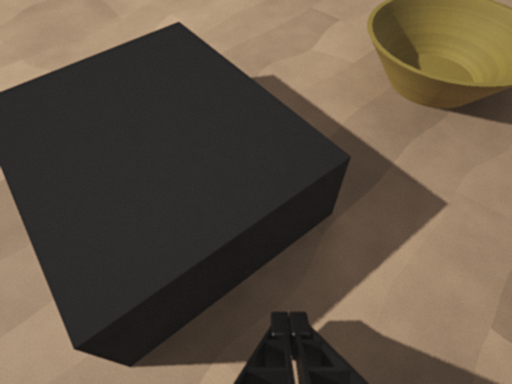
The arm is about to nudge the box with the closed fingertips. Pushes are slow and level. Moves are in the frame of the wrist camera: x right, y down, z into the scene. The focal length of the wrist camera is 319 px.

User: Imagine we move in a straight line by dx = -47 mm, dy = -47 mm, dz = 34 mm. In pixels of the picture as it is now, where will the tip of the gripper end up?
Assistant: [194, 211]

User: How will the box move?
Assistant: It slides along with almost no turn.
